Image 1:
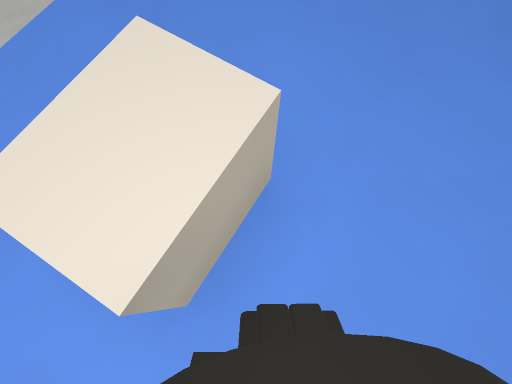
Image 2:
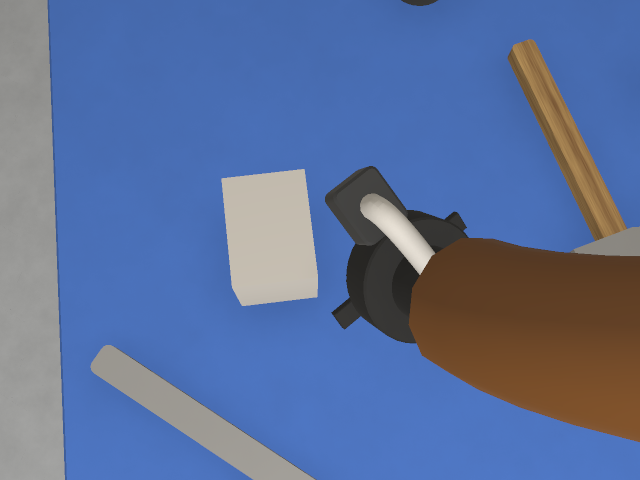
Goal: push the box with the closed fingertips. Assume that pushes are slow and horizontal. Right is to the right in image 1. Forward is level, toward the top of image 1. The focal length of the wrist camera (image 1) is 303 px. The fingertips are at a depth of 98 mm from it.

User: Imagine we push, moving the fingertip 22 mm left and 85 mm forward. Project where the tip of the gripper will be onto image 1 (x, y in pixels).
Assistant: [229, 102]

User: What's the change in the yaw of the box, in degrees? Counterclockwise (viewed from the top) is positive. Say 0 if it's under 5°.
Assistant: 25
